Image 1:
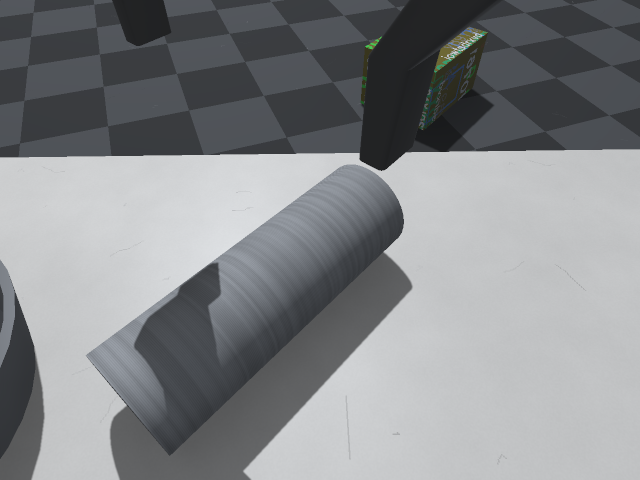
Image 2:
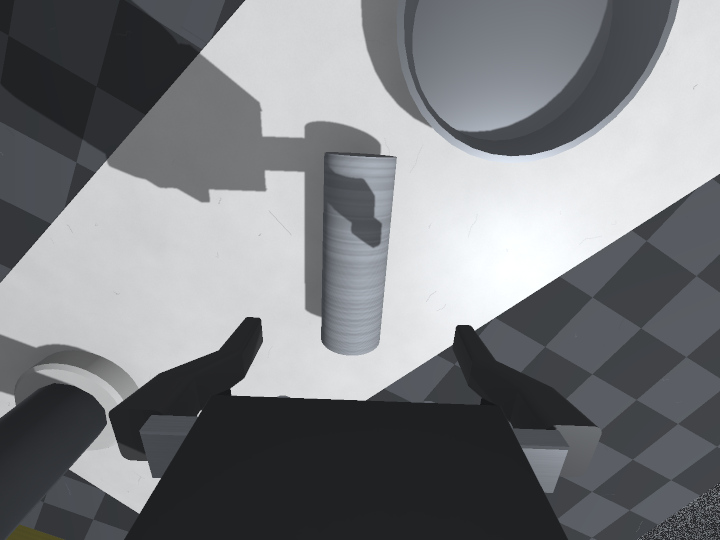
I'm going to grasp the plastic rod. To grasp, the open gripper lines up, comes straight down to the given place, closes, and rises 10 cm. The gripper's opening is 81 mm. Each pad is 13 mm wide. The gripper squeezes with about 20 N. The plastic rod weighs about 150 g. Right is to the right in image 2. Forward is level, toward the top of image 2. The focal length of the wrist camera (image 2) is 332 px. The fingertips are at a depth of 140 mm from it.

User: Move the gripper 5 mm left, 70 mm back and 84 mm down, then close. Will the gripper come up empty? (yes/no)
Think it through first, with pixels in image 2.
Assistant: Open fingertips: (298, 351) and (408, 355)
Their height above the table: 17 mm
Way in: clear.
Between the pads: nothing. They close 9 mm to the side of it.
Answer: yes

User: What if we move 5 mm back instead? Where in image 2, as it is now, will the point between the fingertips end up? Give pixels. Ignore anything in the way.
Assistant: (358, 344)

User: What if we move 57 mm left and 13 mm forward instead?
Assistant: (218, 305)
